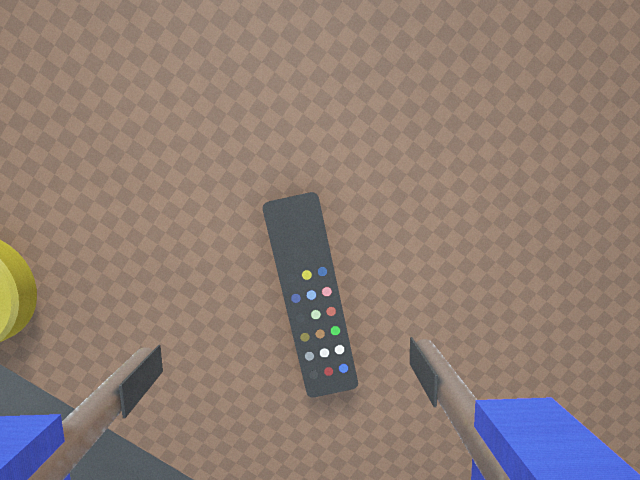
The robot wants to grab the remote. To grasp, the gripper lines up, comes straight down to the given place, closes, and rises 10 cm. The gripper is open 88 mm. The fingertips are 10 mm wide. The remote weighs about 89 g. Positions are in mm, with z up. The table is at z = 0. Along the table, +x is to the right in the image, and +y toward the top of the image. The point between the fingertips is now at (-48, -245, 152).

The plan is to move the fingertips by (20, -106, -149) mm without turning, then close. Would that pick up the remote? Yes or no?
No
